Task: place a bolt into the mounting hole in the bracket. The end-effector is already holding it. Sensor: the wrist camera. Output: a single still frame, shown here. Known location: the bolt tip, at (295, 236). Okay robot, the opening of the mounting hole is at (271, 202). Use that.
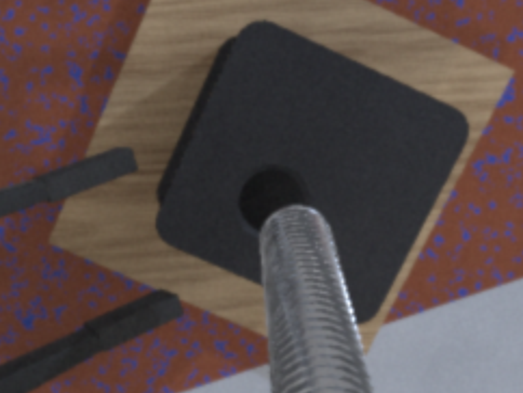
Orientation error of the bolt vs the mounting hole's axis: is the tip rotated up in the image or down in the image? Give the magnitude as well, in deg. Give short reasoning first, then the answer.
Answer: Tip at (295, 236)
50 mm back along its center line: (310, 326)
If it were straight, that would be at (334, 278)
The difference has a component of 50.6 px down in the image
At about 4.37 px/mm, that's 50.6 / 4.37 = 11.6 mm
Its rear end leans asin(11.6 / 50) = 13° that way, so its tip points up in the image
Answer: Up, 13°
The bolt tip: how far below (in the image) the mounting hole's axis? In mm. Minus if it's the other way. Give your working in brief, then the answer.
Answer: Tip at (295, 236), mounting hole at (271, 202)
Gap along the axis ≈ 37.2 mm
Pushed straight in, it lands at (275, 215)
Its miss has a component of 13.5 px down in the image
Scale that way ≈ 3.02 px/mm
Offset = 13.5 / 3.02 = 4.5 mm
Answer: +4.5
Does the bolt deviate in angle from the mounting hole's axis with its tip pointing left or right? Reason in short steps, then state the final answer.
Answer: Tip at (295, 236)
50 mm back along its center line: (310, 326)
If it were straight, that would be at (334, 278)
The difference has a component of 20.5 px left
At about 4.52 px/mm, that's 20.5 / 4.52 = 4.5 mm
Its rear end leans asin(4.5 / 50) = 5° that way, so its tip points right
Answer: Right
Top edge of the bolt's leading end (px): (297, 206)
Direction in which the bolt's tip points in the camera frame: [0.09, -0.42, 0.90]
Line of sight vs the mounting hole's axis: 11°
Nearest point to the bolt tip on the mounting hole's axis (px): (290, 220)
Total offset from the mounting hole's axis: 4.7 mm
